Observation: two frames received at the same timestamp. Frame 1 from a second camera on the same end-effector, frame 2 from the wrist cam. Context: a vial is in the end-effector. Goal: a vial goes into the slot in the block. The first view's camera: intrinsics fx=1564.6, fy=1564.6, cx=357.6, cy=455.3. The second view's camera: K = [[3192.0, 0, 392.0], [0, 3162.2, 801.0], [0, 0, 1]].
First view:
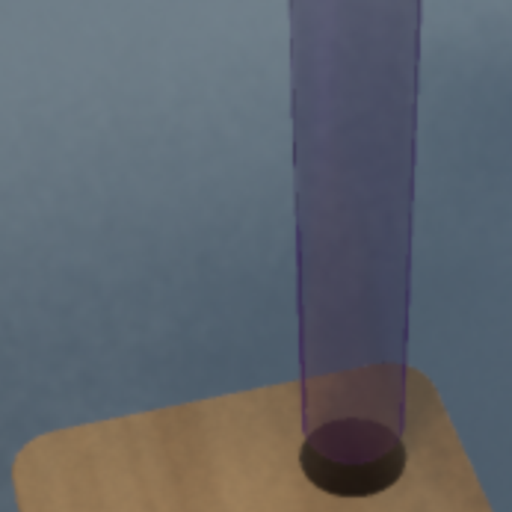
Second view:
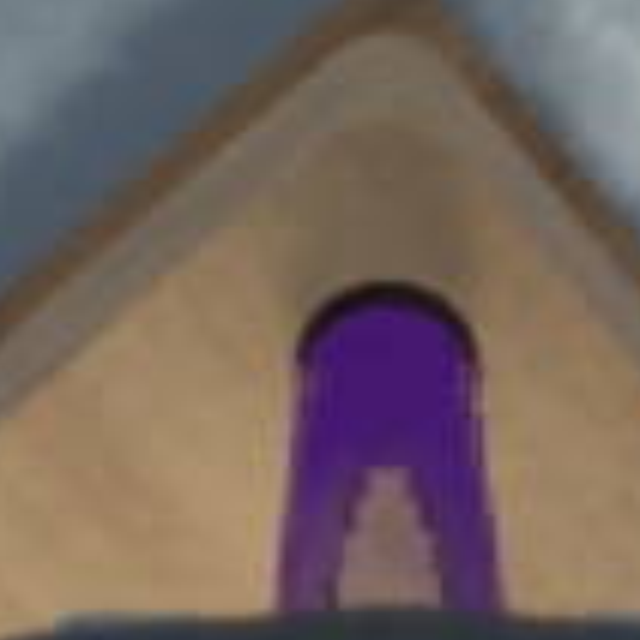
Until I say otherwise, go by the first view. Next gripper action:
It's lined up and straight, so guide it straight in.
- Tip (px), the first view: (352, 428)
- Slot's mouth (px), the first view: (353, 456)
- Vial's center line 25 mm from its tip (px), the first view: (353, 262)
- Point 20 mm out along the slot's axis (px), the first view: (353, 332)
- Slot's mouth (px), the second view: (386, 373)
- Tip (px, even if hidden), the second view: (386, 392)
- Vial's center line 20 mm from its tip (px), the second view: (387, 470)
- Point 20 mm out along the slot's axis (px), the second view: (386, 448)
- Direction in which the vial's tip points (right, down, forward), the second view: [0.00, -0.35, 0.94]
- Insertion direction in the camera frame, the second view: [0.00, -0.35, 0.94]
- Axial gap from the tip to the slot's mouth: 4.9 mm
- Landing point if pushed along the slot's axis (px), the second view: (386, 375)
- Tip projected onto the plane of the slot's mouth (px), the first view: (352, 457)
